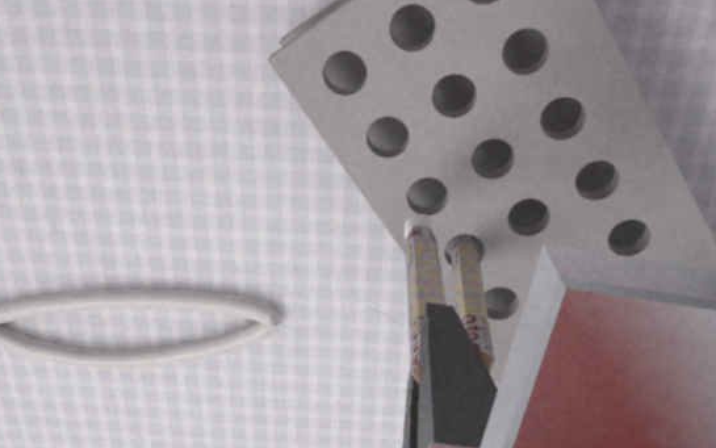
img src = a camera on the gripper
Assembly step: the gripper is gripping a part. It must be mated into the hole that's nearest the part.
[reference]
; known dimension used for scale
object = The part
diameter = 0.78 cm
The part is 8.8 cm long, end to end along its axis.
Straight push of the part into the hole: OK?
No. Tilt the part's back end 6 degrees away from the camera, pivoting on its leading end. Move the part 2.4 mm right. Then guide it straight in.
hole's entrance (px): x=427, y=196
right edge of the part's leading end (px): x=430, y=226
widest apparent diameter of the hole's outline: 42 px
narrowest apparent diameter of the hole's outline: 38 px
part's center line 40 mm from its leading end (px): x=425, y=289
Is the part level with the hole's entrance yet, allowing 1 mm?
no
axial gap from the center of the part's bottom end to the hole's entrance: 20.4 mm
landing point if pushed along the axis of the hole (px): x=419, y=195
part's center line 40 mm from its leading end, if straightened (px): x=420, y=307
